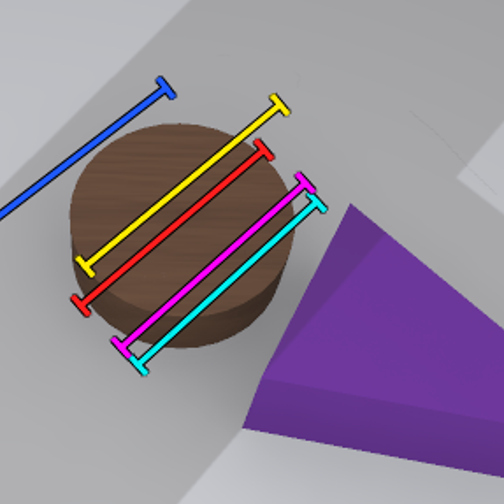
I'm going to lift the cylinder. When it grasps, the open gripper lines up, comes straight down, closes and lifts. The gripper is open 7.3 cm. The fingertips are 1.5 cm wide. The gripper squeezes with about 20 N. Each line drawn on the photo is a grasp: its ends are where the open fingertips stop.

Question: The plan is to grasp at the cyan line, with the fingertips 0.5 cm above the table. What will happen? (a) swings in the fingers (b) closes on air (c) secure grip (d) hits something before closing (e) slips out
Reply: c
